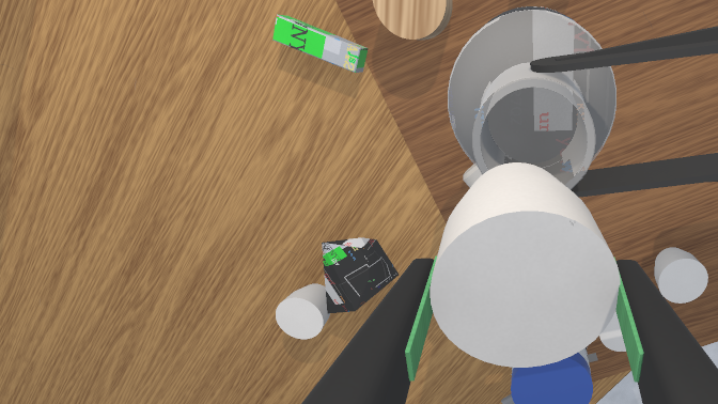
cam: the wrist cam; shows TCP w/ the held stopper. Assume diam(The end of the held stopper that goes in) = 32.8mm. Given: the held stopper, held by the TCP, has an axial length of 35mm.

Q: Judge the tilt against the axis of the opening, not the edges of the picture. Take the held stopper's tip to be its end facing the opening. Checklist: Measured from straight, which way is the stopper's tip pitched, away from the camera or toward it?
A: The tip is pitched 4° toward the camera.
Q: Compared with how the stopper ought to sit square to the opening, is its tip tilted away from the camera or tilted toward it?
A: Toward it
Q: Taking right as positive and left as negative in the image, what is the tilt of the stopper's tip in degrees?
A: -4°
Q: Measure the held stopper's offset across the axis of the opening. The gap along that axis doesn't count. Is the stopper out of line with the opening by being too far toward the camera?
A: No
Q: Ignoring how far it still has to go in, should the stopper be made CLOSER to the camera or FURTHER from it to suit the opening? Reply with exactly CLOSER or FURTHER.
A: CLOSER
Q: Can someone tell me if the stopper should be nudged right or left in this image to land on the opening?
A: It should be nudged right.
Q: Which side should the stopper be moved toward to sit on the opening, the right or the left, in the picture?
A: right
